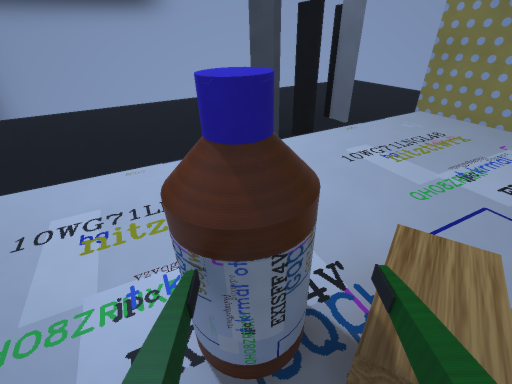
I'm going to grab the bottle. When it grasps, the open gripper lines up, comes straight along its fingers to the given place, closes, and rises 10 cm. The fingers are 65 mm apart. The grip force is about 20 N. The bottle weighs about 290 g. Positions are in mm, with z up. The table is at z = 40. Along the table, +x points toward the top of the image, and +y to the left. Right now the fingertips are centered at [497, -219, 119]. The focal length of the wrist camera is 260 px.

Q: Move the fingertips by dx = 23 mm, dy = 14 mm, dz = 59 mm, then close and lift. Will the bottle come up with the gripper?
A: No
